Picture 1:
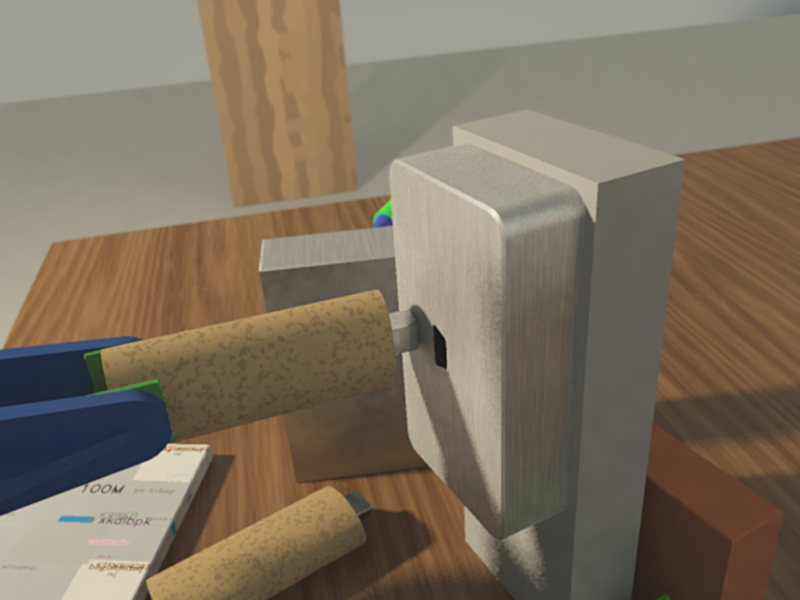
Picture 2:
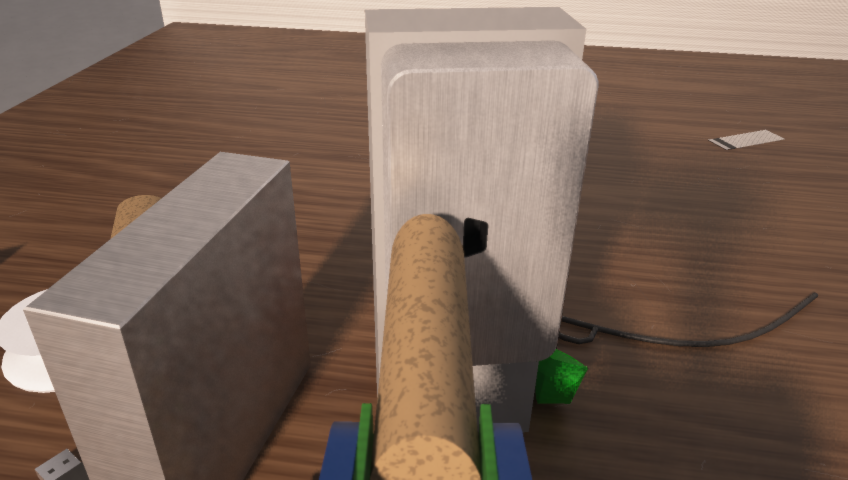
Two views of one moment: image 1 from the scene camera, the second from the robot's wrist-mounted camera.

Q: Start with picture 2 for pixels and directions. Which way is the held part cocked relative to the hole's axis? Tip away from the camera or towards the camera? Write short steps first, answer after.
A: Tip at [427, 244]
50 mm back along its center line: [426, 370]
If it were straight, that would be at [457, 371]
The difference has a component of 8.3 px towards the camera
At about 3.49 px/mm, that's 8.3 / 3.49 = 2.4 mm
Its rear end leans asin(2.4 / 50) = 3° that way, so its tip points away from the camera
Final answer: Away

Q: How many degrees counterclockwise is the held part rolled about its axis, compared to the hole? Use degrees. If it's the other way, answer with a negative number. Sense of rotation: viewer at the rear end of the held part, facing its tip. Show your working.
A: Across its tip, its midline runs from [417, 244] to [438, 243]
Matched to the hole, that would run from [417, 243] to [438, 244]
So it's rolled about 2° counterclockwise
Final answer: 2

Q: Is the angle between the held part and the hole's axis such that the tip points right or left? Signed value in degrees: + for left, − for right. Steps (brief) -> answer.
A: Tip at [427, 244]
50 mm back along its center line: [426, 370]
If it were straight, that would be at [457, 371]
The difference has a component of 28.8 px left
At about 4.75 px/mm, that's 28.8 / 4.75 = 6.1 mm
Its rear end leans asin(6.1 / 50) = 7° that way, so its tip points right
Final answer: -7
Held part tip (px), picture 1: [414, 331]
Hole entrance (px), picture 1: [440, 349]
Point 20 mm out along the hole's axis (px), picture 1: [373, 372]
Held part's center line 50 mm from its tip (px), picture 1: [237, 373]
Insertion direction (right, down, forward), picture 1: [0.88, -0.28, 0.38]
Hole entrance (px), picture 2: [475, 237]
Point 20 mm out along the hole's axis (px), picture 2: [490, 279]
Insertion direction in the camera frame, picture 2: [-0.12, -0.53, 0.84]
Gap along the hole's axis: 0.6 mm
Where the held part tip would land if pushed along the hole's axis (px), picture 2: [427, 242]
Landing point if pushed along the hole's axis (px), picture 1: [416, 331]
